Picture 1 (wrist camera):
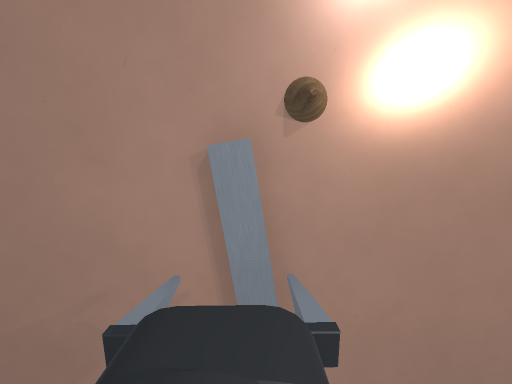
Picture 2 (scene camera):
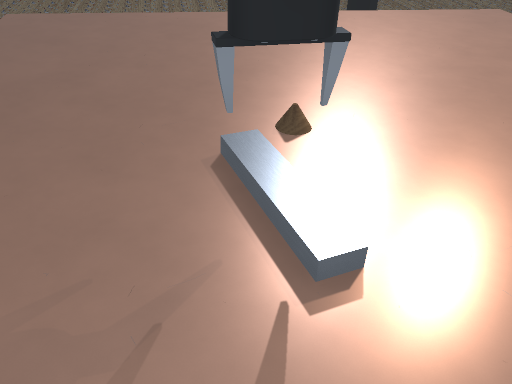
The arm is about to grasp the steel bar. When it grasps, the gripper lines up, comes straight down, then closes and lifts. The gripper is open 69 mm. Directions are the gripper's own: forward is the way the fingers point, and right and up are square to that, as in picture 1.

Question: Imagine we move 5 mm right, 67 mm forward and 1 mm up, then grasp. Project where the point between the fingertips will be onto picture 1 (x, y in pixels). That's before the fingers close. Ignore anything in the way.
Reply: (245, 238)

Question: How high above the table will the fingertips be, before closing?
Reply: 15 mm

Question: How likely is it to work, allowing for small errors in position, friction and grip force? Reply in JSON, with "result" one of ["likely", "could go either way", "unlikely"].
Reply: {"result": "could go either way"}
